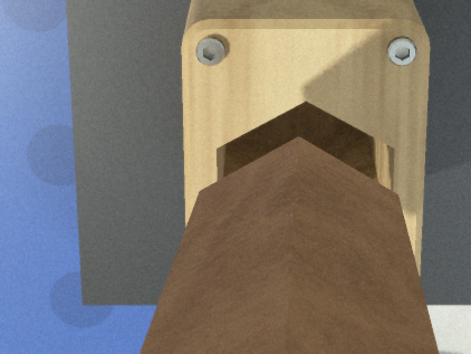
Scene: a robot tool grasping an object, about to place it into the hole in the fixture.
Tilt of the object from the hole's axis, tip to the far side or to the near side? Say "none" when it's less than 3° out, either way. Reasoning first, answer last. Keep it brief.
If it were straight, the object would be seen about 31° from end-on
It's seen about 20° from end-on
Its back end leans 31 - 20 = 11° to the near side, so its tip points to the far side
=> Far side
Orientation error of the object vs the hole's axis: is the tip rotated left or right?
Right
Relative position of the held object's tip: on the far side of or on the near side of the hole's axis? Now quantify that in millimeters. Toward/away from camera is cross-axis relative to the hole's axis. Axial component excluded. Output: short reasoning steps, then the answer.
Tip at (298, 248), hole at (305, 194)
Gap along the axis ≈ 26.8 mm
Pushed straight in, it lands at (294, 172)
Its miss has a component of 22.8 px to the near side
Scale that way ≈ 4.74 px/mm
Offset = 22.8 / 4.74 = 4.8 mm
=> 4.8 mm to the near side
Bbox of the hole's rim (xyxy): [216, 106, 394, 278]
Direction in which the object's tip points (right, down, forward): [0.05, -0.07, 1.00]
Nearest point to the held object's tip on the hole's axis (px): (310, 273)
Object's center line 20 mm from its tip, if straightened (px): (302, 322)
